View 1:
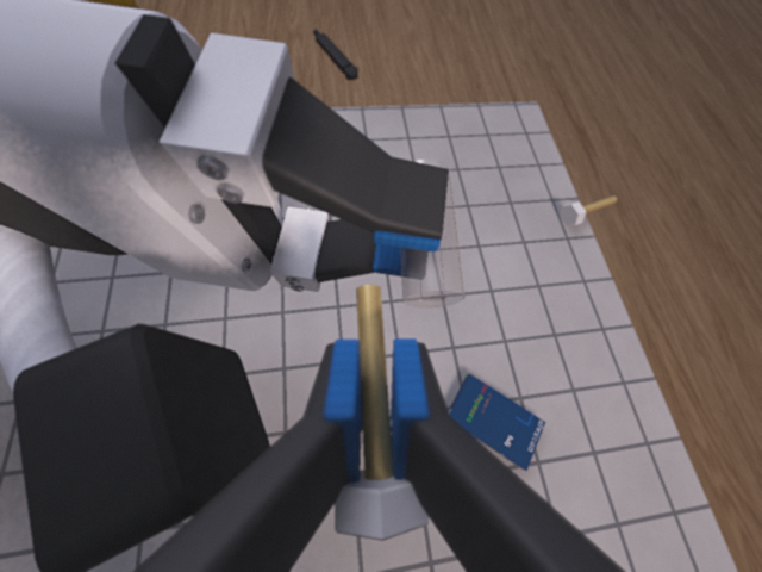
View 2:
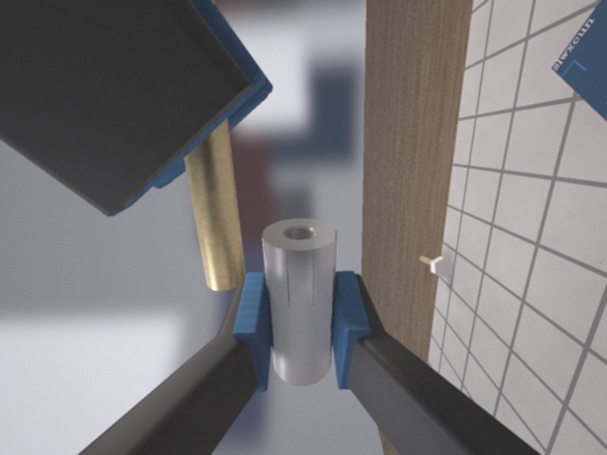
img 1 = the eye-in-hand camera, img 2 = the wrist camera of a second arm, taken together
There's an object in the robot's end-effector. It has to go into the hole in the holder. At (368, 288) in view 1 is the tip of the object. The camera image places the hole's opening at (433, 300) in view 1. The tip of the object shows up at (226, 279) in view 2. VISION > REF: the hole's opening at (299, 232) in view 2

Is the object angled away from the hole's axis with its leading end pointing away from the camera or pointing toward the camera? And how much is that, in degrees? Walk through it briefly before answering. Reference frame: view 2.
Leading end at (226, 279)
20 mm back along its center line: (208, 159)
If it were straight, that would be at (207, 159)
The difference has a component of 1.3 px away from the camera
At about 1.7 px/mm, that's 1.3 / 1.7 = 0.8 mm
Its rear end leans asin(0.8 / 20) = 2° that way, so its leading end points toward the camera
Final answer: Toward, 2°

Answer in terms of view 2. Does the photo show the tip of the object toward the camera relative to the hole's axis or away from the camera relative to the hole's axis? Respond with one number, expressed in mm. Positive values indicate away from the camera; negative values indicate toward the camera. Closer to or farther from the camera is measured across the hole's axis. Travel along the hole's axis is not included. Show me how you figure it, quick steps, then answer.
View 2: leading end at (226, 279), hole at (299, 232)
View 1: leading end at (368, 288), hole at (433, 300)
Let g be the gap along the axis, d the offset away from view 2's camera, and s the offset to the right in view 2
s ≈ -15.2 mm
In view 2 it looks -7.8 mm out along the axis: 0.91 g + 0.42 d + 0.06 s = -7.8
In view 1 it looks -16.1 mm across the axis (right is positive): 1.0 d - 0.07 s = -16.1
Solving: g = 0.4 mm, d = -17.2 mm
Final answer: -17.2

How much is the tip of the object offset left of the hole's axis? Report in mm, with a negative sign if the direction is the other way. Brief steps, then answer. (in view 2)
Leading end at (226, 279), hole at (299, 232)
Gap along the axis ≈ 0.3 mm
Pushed straight in, it lands at (227, 280)
Its miss has a component of 74.0 px left
Scale that way ≈ 4.88 px/mm
Offset = 74.0 / 4.88 = 15.2 mm
Final answer: 15.2

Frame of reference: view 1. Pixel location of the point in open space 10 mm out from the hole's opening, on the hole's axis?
(436, 333)

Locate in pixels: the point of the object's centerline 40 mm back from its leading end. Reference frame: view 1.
(378, 466)

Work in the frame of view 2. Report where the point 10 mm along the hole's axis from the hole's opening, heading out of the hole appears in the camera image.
(298, 192)

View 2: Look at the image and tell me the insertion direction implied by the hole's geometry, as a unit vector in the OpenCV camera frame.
[0.01, 0.91, 0.40]

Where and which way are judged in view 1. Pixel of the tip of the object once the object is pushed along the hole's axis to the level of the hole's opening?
(368, 287)
